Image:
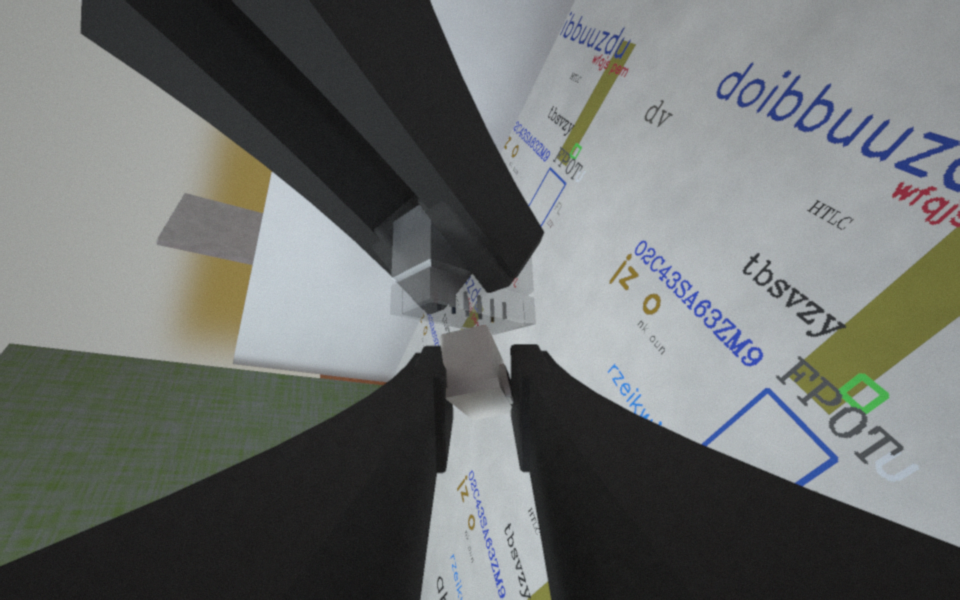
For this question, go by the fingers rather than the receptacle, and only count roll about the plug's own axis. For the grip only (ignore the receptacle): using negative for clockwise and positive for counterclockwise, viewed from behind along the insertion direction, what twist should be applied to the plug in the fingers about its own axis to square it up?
-9.8°
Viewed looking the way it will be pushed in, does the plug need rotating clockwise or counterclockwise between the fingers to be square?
clockwise
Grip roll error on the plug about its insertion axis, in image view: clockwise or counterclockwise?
counterclockwise
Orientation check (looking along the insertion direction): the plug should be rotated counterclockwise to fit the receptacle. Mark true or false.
True
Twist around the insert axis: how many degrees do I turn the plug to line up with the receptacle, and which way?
37.4°, counterclockwise
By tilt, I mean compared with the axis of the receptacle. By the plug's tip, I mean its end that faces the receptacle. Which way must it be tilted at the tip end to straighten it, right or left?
right
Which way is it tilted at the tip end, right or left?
left
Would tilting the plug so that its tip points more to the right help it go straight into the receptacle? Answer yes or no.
yes
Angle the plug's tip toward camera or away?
toward
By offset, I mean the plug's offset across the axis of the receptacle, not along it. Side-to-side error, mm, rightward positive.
1.8 mm
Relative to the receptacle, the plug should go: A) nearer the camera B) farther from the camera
A
